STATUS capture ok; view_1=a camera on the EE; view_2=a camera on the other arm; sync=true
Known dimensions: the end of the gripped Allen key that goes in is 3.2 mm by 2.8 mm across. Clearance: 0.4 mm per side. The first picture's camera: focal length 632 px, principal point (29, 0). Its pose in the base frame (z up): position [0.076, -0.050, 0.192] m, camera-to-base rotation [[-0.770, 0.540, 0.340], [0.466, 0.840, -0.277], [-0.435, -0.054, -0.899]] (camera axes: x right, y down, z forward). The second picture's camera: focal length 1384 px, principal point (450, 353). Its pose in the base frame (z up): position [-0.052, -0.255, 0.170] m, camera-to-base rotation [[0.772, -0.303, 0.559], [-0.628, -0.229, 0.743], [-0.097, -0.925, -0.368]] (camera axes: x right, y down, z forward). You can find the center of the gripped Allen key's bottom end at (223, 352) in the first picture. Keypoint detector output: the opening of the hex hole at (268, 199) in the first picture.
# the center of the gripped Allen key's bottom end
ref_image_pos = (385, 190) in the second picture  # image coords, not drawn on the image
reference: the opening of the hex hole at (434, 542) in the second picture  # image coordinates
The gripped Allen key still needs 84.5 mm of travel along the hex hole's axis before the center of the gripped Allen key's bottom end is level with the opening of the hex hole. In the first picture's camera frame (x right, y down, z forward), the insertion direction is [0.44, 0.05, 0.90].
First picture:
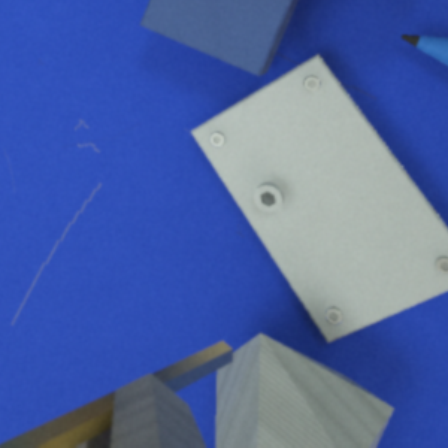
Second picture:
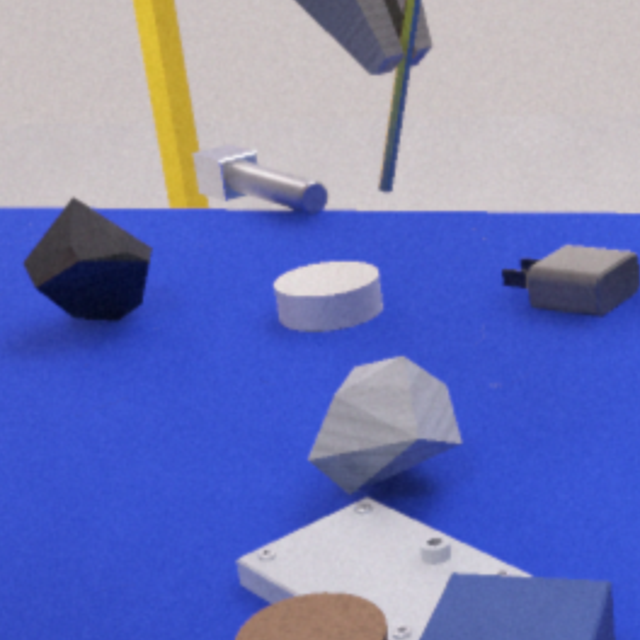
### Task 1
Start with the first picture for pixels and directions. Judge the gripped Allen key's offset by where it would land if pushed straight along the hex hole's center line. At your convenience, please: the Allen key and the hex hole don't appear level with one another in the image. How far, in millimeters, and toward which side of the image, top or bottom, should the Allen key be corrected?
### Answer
Toward the top, 2.5 mm
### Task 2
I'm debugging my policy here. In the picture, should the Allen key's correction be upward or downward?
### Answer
Upward
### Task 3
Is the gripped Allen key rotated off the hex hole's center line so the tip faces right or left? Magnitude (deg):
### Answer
Right, 13.3 deg
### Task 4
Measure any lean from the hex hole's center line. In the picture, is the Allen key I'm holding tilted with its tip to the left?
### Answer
No
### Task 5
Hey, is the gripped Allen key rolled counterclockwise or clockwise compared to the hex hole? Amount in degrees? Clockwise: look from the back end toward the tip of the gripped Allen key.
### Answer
Hard to tell from this view: somewhere between 8.0 deg clockwise and 20.0 deg counterclockwise. I'd look again from closer, or from another side.
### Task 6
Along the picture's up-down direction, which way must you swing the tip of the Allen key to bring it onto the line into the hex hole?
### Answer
Upward
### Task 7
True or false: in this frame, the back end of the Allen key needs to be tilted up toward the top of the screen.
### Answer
False
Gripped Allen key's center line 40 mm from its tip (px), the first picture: (58, 435)
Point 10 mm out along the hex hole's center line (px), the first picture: (264, 208)
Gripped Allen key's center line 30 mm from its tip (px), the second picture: (405, 54)
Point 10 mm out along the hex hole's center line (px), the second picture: (430, 504)
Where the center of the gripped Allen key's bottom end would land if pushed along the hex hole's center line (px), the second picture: (426, 538)
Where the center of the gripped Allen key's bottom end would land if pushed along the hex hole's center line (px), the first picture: (275, 209)
